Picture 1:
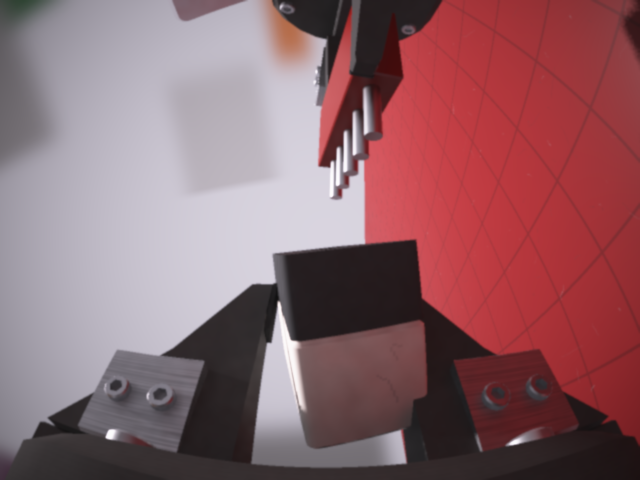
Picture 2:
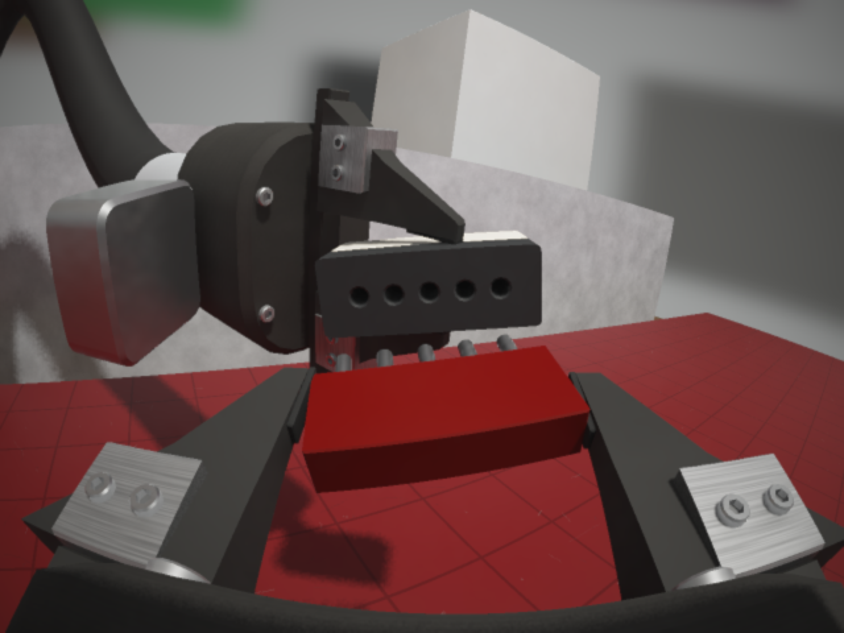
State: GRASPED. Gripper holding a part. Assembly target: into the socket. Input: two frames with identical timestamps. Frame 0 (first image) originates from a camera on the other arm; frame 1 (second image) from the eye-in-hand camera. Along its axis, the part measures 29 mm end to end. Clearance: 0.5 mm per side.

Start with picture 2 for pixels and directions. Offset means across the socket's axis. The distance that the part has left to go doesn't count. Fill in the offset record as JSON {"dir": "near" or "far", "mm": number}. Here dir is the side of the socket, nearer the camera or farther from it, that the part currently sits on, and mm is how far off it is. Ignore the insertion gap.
{"dir": "far", "mm": 8.0}

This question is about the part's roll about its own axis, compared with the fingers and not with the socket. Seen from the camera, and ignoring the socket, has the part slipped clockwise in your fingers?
No

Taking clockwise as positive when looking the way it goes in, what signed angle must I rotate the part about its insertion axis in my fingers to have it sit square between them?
3°

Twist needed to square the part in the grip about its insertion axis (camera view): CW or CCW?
CW

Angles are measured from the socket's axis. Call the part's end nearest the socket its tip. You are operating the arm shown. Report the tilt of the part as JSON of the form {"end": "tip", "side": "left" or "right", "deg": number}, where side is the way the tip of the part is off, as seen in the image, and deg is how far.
{"end": "tip", "side": "left", "deg": 11}

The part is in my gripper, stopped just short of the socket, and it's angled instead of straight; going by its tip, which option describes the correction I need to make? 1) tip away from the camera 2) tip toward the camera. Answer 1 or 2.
1

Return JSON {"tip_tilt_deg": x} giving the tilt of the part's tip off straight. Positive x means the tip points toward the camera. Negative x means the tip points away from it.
{"tip_tilt_deg": 8}
